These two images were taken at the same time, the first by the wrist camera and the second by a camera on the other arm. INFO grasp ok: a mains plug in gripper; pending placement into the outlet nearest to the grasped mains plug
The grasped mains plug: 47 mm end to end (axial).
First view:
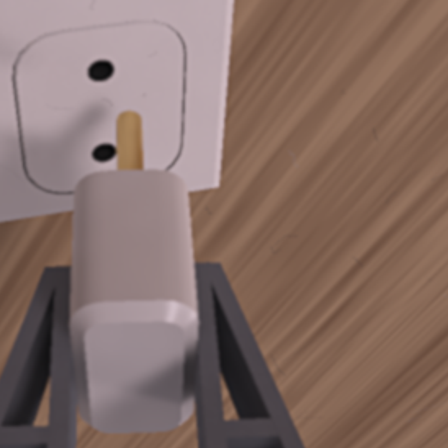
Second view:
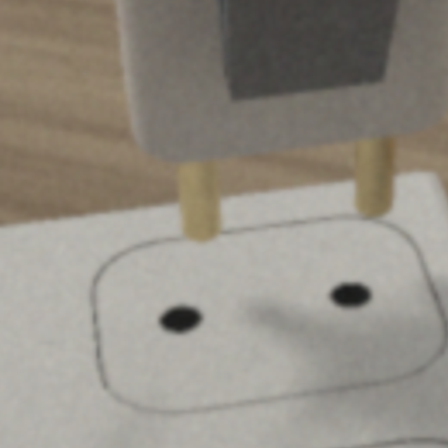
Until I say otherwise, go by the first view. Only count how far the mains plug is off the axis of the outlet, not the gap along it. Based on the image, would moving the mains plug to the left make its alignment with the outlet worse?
No

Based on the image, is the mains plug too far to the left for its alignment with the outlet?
No

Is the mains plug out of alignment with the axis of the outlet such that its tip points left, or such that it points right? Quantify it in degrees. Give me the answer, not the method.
right, 11 deg

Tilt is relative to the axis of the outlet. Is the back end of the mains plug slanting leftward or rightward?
It slants leftward.

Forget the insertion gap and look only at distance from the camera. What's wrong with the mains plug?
Too far from the camera.

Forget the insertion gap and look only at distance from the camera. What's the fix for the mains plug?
Move it toward the camera.

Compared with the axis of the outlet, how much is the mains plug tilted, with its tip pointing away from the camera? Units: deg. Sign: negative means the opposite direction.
2

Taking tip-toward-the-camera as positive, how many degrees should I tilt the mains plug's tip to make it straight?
2 degrees

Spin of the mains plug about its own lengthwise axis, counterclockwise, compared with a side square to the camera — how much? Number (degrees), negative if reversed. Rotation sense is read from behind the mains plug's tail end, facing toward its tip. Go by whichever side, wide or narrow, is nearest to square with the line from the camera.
0

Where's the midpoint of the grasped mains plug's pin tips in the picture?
(130, 160)

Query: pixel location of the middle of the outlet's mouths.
(102, 113)

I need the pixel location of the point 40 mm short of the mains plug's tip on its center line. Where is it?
(134, 343)

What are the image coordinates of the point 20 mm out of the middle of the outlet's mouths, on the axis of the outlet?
(126, 190)

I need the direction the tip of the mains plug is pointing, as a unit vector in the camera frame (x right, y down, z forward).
[-0.04, -0.74, 0.67]

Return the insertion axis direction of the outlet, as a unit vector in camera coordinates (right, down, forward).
[-0.24, -0.72, 0.65]

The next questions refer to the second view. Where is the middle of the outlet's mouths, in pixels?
(266, 307)

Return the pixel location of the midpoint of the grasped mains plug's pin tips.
(288, 218)

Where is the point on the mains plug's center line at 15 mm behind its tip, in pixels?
(286, 119)

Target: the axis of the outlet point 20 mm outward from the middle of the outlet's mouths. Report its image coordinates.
(257, 156)

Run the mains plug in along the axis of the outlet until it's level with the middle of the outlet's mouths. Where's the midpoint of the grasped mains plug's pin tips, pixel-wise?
(292, 286)

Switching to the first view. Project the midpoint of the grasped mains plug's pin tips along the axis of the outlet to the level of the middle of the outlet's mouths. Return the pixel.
(119, 125)
